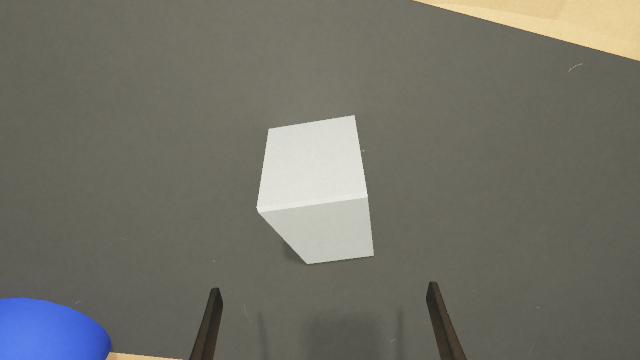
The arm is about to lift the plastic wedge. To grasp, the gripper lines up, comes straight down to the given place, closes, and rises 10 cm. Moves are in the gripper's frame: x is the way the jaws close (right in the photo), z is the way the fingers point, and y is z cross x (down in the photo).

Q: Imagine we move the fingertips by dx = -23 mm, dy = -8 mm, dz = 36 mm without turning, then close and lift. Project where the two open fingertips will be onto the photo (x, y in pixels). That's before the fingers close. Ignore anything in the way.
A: [171, 203] and [346, 198]

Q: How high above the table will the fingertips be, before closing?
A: 15 mm

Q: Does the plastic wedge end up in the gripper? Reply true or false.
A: false

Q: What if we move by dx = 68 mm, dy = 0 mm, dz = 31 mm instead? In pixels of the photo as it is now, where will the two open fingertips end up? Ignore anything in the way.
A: [414, 222] and [589, 217]

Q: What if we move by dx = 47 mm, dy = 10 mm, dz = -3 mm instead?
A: [368, 317] and [570, 311]

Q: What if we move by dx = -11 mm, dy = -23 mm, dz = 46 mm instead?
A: [201, 154] and [378, 149]
